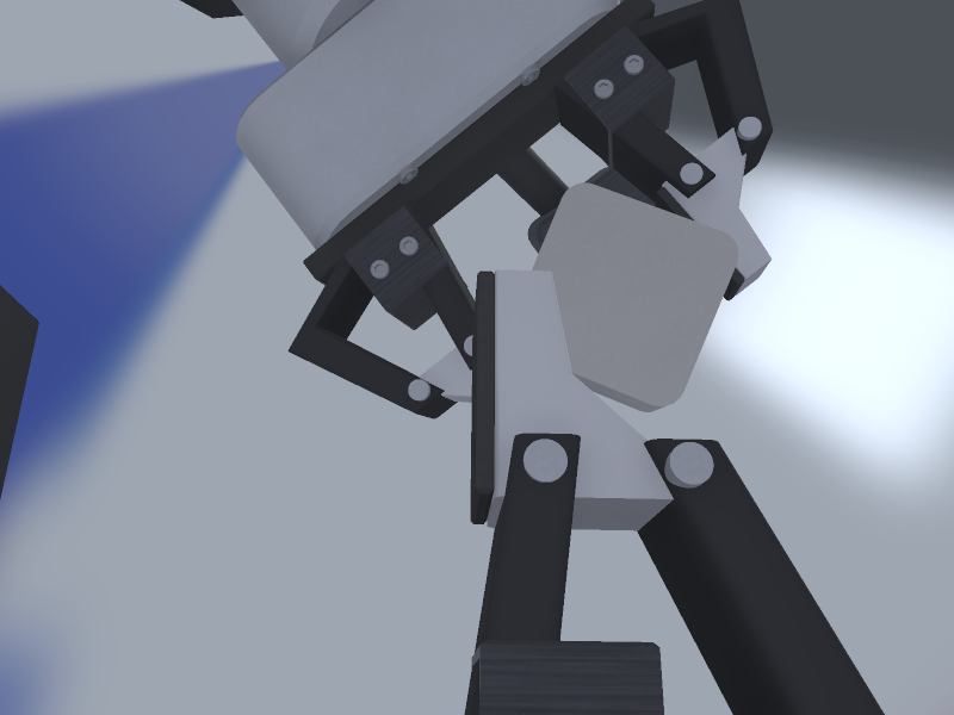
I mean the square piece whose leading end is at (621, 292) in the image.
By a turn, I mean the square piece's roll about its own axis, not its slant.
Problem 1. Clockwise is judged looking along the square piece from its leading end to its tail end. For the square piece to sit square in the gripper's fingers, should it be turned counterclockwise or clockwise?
Clockwise
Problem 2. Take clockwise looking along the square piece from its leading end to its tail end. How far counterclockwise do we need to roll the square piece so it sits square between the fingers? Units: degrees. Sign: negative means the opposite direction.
-29
